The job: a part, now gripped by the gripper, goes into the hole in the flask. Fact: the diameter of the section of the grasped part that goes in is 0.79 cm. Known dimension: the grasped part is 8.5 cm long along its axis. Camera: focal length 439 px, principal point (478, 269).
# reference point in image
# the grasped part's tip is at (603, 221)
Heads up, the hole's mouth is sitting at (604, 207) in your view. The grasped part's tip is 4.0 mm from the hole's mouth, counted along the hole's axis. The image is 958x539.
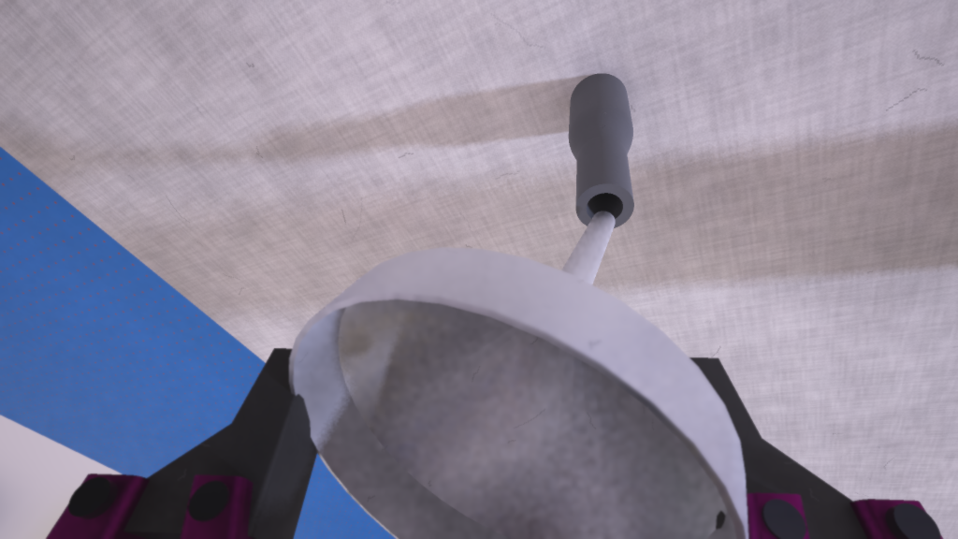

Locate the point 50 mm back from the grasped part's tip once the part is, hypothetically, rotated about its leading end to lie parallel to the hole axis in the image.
(611, 373)

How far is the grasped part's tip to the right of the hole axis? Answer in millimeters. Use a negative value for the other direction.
-0.4

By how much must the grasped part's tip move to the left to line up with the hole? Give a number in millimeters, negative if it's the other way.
-0.4

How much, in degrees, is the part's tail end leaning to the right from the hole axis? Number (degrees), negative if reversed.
-12

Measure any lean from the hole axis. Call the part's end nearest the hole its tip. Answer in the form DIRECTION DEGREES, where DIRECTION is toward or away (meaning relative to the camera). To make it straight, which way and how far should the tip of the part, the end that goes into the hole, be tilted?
toward 13

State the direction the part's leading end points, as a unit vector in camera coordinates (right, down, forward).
[0.42, -0.50, 0.76]

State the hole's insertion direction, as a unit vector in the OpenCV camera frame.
[0.17, -0.68, 0.71]

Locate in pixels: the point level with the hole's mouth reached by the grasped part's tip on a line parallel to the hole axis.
(603, 213)

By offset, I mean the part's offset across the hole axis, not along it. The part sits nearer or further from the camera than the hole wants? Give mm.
Further, 1.7 mm.

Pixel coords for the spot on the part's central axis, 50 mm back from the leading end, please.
(552, 328)
